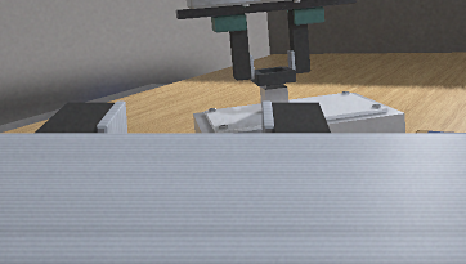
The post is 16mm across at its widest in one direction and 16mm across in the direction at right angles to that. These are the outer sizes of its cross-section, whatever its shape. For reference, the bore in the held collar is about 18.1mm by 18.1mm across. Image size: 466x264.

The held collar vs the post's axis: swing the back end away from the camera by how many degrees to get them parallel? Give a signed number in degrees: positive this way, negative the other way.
0

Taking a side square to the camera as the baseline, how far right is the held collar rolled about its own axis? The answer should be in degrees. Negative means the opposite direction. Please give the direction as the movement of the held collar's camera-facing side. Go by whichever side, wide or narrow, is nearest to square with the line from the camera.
14

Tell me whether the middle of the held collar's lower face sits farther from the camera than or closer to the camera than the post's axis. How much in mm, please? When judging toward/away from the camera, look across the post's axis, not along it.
Can't tell exactly from this view: probably between 10.0 mm closer and 11.0 mm farther. A closer look or another angle would help.

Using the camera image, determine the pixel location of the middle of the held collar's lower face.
(272, 81)

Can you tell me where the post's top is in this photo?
(273, 83)

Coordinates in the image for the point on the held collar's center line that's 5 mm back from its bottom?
(272, 74)

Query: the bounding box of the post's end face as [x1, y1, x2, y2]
[262, 81, 283, 86]

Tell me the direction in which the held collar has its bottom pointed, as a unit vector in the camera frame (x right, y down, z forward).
[0.09, 0.98, 0.16]

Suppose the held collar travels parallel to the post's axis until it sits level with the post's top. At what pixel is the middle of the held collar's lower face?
(273, 84)
